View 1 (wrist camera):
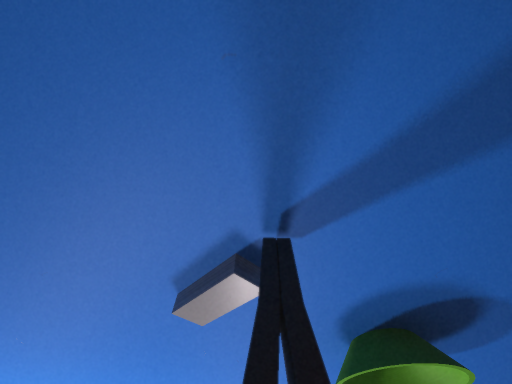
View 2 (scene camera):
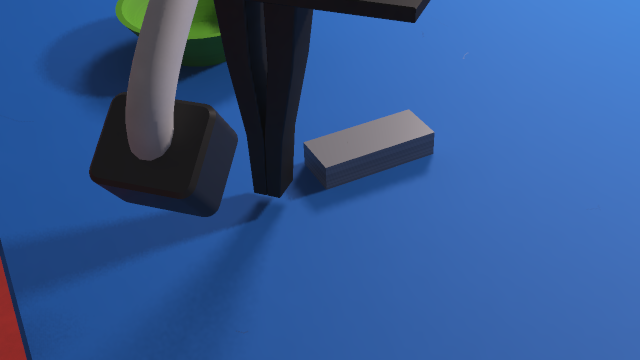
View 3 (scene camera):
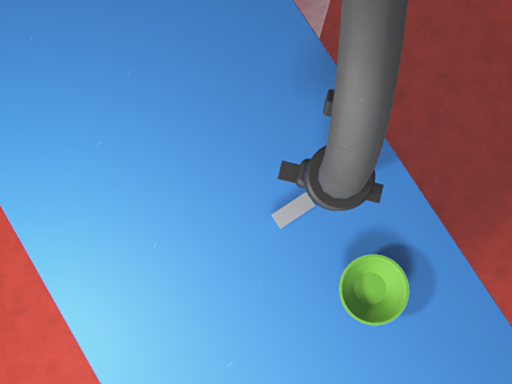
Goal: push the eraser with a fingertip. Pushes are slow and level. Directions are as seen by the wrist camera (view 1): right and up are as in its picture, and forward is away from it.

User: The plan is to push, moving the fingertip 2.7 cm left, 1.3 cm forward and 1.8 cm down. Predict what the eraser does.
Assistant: It slides, and turns counterclockwise by about 15° (seen from above).

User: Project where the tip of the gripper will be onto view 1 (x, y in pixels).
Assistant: (223, 274)

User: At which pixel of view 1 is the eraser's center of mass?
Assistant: (217, 292)

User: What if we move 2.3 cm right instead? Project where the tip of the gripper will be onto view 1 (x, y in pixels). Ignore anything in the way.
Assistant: (323, 248)
